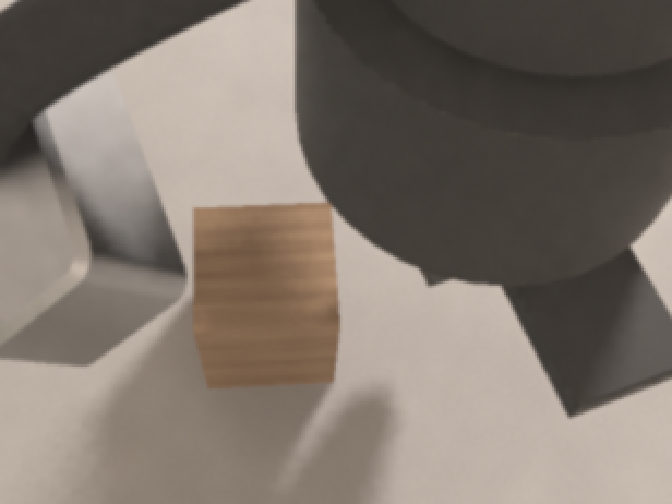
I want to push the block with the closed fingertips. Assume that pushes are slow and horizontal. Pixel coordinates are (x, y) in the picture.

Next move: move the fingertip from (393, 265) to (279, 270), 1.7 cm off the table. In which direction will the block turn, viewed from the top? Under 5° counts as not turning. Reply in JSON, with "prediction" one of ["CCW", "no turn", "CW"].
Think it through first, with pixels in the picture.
In the picture, it goes mostly left.
The center of mass is at (266, 299). Projected to the push's height, it's at (267, 303).
The push's line passes above the center of mass.
Pushing left, above the center of mass, turns it counterclockwise.
Answer: {"prediction": "CCW"}
